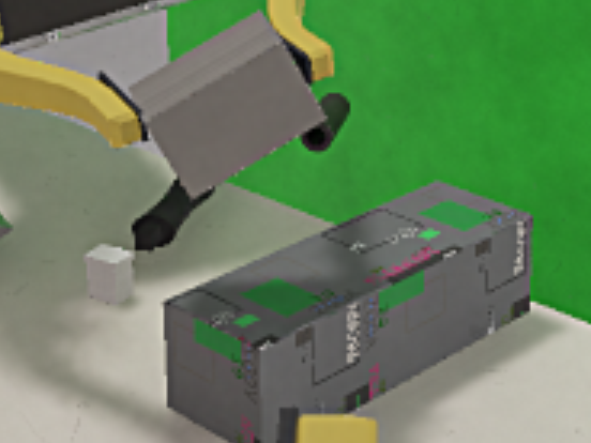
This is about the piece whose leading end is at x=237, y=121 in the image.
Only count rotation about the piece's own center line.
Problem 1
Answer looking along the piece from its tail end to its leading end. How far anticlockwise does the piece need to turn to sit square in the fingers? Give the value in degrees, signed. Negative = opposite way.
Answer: 18

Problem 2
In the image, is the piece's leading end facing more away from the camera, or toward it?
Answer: toward

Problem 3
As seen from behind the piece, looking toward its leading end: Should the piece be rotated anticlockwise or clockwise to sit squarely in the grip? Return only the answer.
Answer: anticlockwise
